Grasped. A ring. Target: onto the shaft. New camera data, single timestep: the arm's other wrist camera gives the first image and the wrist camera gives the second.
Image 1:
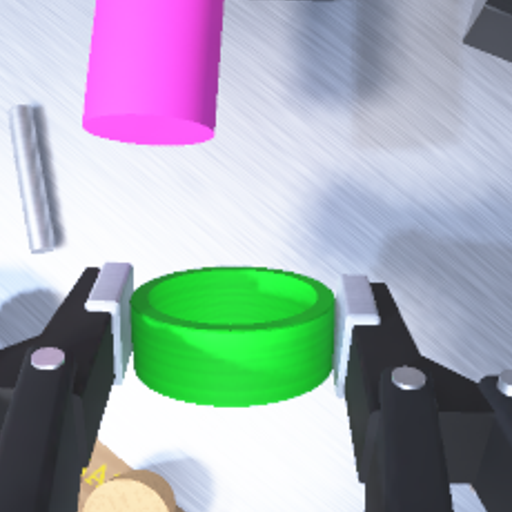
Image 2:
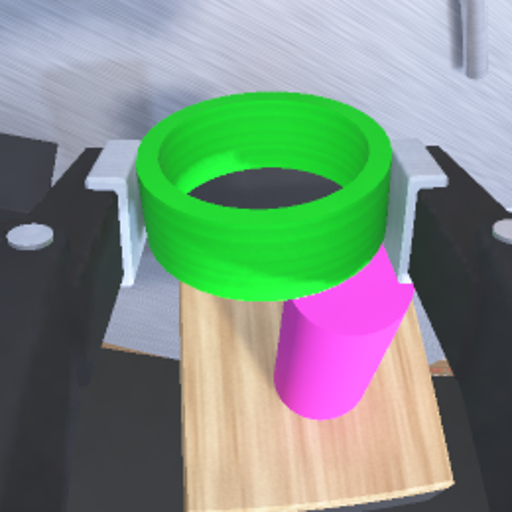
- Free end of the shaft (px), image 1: (148, 131)
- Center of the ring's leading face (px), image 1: (232, 294)
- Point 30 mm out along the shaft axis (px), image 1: (136, 296)
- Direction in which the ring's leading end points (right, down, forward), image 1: [0.01, -0.96, -0.27]
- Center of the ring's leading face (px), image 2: (266, 220)
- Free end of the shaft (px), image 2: (351, 277)
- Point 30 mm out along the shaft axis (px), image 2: (378, 182)
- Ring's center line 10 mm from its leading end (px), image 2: (264, 162)
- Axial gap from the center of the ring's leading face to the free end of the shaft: 28.7 mm
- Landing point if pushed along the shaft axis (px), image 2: (261, 305)
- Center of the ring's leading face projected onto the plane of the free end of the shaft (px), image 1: (241, 128)

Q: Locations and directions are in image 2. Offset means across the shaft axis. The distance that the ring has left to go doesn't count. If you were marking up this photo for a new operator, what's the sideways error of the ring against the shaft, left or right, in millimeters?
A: Left, 15.5 mm

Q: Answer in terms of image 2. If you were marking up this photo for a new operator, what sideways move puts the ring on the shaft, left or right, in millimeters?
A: Right, 15.5 mm

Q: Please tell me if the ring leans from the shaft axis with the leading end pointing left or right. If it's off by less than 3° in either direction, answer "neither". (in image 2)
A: Right

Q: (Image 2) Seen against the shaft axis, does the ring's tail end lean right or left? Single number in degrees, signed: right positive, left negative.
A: -7.0

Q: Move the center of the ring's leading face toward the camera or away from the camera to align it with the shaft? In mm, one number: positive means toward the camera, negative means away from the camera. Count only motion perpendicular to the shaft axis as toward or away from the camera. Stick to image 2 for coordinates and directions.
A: -9.0

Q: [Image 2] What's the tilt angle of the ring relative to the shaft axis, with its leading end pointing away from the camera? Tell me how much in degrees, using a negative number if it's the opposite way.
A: -18.2
